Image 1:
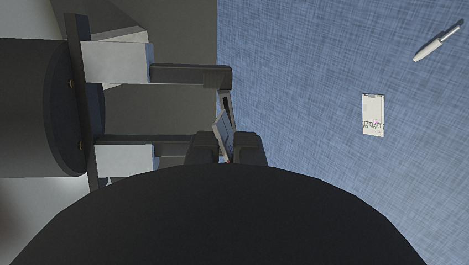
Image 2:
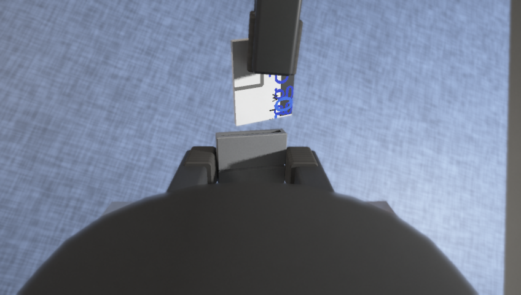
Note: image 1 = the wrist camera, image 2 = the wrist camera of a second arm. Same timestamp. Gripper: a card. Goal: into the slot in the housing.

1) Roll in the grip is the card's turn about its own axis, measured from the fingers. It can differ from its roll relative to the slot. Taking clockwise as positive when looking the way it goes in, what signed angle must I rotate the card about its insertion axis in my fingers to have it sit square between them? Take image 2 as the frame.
21°
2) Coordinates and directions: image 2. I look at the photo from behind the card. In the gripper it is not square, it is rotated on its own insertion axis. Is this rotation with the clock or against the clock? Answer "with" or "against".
against
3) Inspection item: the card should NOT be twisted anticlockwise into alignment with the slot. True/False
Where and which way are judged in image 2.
True
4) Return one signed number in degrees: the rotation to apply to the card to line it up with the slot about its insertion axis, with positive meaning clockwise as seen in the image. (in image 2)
10
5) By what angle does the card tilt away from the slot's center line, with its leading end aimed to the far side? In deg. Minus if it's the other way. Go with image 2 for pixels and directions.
11
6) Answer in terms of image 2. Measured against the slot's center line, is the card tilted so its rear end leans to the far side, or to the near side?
near side
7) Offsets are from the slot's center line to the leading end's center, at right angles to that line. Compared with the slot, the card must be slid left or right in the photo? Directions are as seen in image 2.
Left
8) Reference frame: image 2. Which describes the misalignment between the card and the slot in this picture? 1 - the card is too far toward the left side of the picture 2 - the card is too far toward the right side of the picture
2
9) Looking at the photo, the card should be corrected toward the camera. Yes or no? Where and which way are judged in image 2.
Yes
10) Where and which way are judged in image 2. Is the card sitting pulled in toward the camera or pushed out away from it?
Pushed out away from the camera, 1 mm.
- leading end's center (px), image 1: [230, 129]
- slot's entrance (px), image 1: [228, 118]
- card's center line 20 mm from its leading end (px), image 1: [226, 141]
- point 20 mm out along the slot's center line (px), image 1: [231, 129]
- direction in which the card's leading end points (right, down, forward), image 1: [0.09, -0.31, 0.95]
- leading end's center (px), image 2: [263, 119]
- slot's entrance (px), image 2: [251, 132]
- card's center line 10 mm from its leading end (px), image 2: [264, 96]
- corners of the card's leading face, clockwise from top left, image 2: [234, 124], [289, 113], [291, 115], [236, 126]
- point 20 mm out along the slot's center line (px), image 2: [251, 83]
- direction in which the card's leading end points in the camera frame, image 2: [0.00, 0.83, 0.56]
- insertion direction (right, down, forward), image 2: [-0.02, 0.92, 0.40]
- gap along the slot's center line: 5 mm
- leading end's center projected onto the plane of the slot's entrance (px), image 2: [263, 132]
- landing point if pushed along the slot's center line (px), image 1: [229, 126]
